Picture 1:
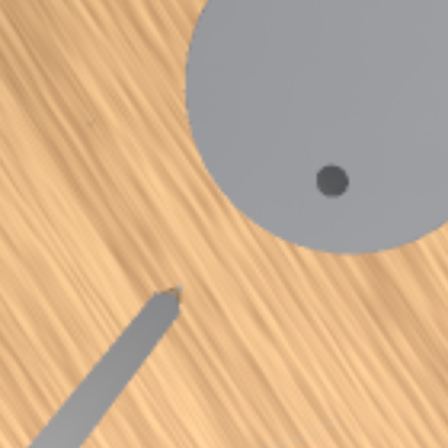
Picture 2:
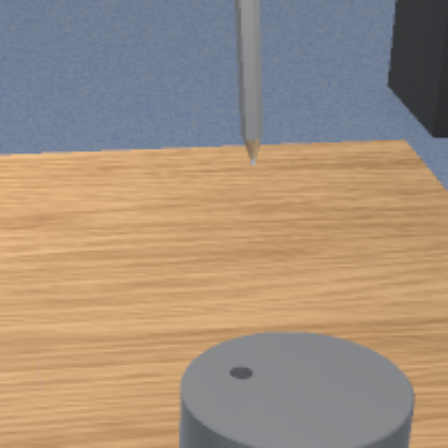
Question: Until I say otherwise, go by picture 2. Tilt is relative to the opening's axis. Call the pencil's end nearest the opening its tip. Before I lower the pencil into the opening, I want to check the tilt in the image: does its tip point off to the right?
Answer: Yes

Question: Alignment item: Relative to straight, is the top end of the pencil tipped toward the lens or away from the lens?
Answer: The top end is tipped 11° toward the lens.

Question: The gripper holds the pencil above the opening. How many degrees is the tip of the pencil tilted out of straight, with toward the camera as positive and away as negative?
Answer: -11°

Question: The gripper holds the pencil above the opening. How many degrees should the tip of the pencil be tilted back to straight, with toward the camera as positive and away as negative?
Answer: +11°
